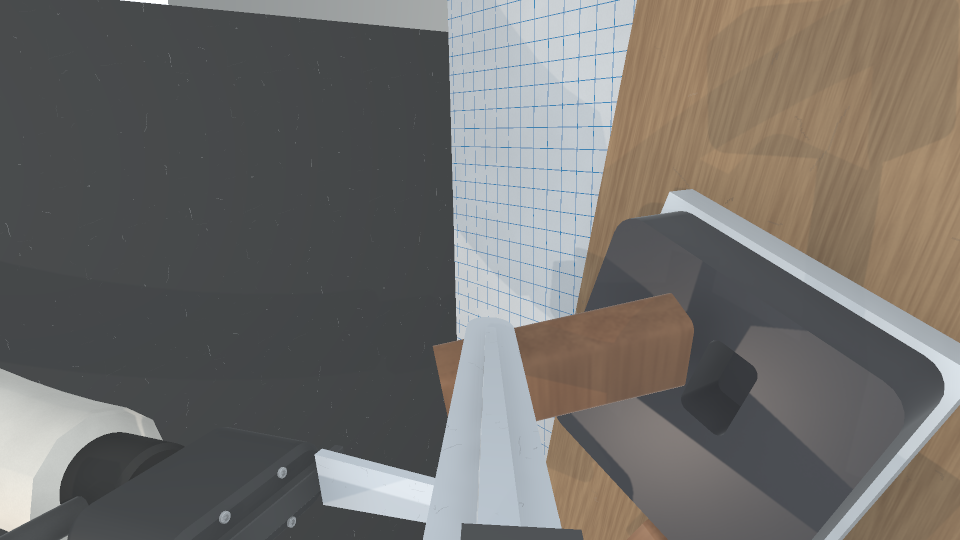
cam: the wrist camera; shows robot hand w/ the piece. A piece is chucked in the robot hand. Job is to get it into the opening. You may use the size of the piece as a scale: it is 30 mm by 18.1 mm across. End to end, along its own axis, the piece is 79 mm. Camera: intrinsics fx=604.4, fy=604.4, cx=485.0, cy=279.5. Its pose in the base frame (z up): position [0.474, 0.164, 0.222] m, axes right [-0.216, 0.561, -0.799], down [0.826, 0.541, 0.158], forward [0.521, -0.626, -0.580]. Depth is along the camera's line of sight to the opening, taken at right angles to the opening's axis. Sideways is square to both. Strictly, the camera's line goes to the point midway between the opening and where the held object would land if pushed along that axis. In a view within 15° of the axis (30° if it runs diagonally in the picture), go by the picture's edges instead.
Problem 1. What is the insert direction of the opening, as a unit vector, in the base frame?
[0.00, 0.00, -1.00]
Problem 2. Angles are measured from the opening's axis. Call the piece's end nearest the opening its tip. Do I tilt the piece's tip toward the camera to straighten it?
No.
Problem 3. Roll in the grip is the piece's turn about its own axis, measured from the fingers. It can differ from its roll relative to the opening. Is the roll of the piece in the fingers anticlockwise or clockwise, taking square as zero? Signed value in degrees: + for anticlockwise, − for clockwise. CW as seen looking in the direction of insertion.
-15.5
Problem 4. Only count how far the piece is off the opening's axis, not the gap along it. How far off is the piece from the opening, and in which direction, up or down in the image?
20 mm up
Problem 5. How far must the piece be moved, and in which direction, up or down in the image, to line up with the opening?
20 mm down
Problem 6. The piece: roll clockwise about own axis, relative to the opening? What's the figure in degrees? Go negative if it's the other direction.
-0.9
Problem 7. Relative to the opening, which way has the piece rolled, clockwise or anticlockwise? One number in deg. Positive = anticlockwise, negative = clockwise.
0.9
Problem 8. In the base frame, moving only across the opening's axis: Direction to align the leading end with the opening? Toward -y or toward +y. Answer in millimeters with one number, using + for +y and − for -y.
15
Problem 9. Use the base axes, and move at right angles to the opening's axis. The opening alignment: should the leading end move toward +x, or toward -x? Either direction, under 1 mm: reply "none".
+x
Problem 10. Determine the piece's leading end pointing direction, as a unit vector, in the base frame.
[-0.33, 0.37, -0.87]
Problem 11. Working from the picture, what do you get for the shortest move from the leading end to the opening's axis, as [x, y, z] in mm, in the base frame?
[13.2, 14.8, 0.0]
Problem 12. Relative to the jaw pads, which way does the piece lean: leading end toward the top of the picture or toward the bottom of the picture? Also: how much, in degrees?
12.9° up
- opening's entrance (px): [716, 388]
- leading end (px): [676, 339]
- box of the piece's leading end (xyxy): [660, 288, 695, 389]
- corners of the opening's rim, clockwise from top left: [713, 335], [761, 372], [720, 440], [677, 402]
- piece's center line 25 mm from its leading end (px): [605, 356]
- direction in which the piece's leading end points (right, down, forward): [0.97, -0.21, 0.11]
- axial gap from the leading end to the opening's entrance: 12 mm
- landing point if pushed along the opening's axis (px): [698, 332]
